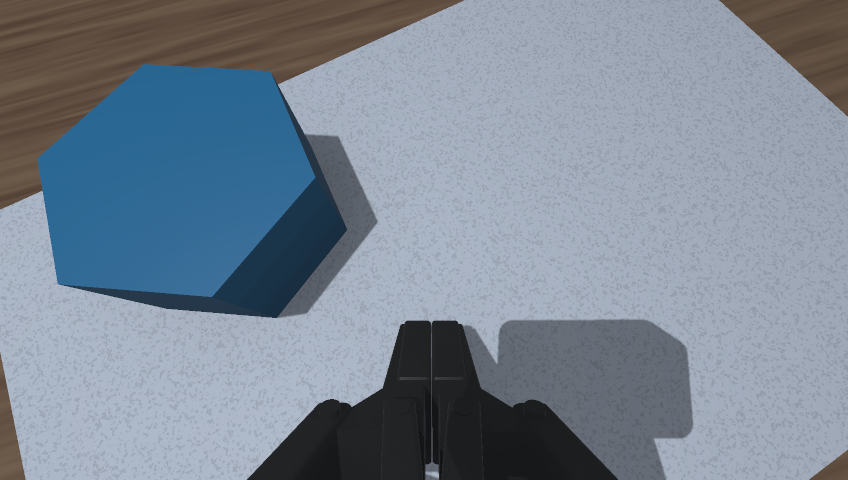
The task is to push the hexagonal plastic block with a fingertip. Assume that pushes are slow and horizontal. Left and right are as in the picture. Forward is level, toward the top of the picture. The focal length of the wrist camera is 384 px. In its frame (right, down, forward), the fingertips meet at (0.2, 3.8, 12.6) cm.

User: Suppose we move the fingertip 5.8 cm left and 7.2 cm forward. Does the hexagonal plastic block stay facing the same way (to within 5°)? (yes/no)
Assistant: no
